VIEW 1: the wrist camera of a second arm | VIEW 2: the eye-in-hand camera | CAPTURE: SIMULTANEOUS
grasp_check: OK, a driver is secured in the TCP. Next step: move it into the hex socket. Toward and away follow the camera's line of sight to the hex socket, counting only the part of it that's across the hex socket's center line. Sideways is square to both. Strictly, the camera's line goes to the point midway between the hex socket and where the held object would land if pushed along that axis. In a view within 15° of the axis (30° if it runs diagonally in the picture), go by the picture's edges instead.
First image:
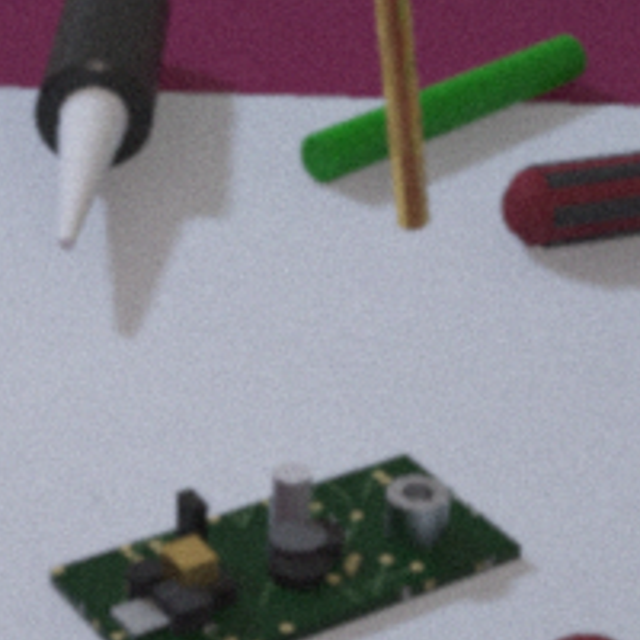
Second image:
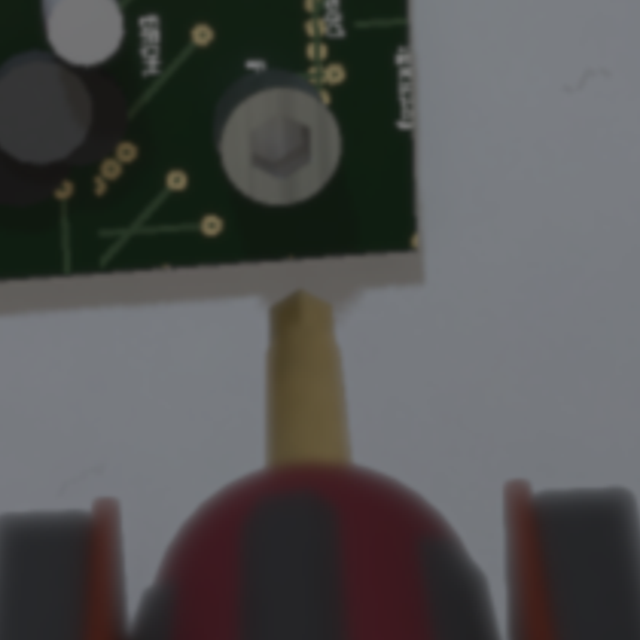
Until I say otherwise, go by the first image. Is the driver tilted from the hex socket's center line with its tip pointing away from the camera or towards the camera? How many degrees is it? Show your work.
Tip at [414, 225]
20 mm back along its center line: [399, 76]
If it were straight, that would be at [424, 77]
The difference has a component of 0.8 px away from the camera
At about 3.01 px/mm, that's 0.8 / 3.01 = 0.3 mm
Its rear end leans asin(0.3 / 20) = 1° that way, so its tip points towards the camera
Answer: Towards, 1°
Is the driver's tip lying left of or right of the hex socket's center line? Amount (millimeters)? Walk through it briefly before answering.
Tip at [414, 225], hex socket at [418, 492]
Gap along the axis ≈ 40.3 mm
Pushed straight in, it lands at [395, 500]
Its miss has a component of 22.1 px left
Scale that way ≈ 7.58 px/mm
Offset = 22.1 / 7.58 = 2.9 mm
Answer: Left, 2.9 mm
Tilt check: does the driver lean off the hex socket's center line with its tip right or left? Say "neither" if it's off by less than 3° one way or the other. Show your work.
Tip at [414, 225]
20 mm back along its center line: [399, 76]
If it were straight, that would be at [424, 77]
The difference has a component of 24.5 px left
At about 8.28 px/mm, that's 24.5 / 8.28 = 3.0 mm
Its rear end leans asin(3.0 / 20) = 9° that way, so its tip points right
Answer: Right
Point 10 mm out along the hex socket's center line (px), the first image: [422, 427]
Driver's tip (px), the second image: [301, 323]
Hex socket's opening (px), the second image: [280, 146]
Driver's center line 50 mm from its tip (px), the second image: [313, 563]
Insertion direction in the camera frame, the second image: [-0.07, -0.16, 0.98]
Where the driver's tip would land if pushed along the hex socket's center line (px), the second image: [229, 150]
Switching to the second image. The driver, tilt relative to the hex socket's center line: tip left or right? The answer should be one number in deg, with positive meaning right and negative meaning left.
4
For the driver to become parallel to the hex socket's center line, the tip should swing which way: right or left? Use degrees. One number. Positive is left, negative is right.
4
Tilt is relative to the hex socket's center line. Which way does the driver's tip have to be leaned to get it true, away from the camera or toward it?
Toward
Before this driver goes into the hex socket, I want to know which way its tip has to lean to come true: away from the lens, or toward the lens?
Toward the lens
